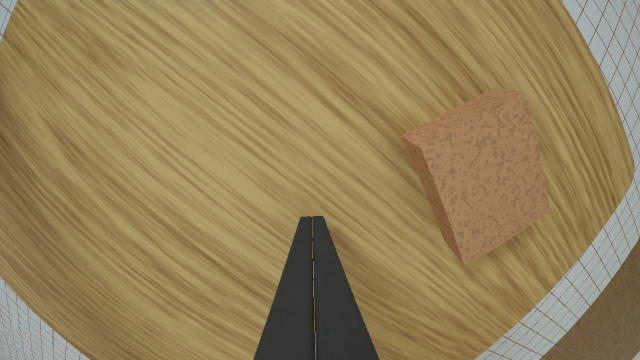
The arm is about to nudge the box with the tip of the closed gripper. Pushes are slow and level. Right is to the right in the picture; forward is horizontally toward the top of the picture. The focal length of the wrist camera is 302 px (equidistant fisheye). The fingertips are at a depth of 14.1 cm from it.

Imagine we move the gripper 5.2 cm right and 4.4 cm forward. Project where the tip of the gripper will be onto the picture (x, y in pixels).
[426, 136]

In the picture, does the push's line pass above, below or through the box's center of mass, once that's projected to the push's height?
Above it

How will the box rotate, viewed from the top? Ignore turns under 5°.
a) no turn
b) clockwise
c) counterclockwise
b
